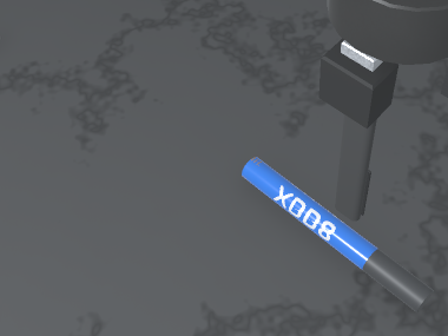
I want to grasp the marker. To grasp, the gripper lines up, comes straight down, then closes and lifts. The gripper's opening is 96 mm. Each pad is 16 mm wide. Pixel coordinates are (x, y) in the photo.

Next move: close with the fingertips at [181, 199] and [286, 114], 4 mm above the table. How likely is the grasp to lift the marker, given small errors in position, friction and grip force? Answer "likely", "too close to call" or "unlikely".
unlikely
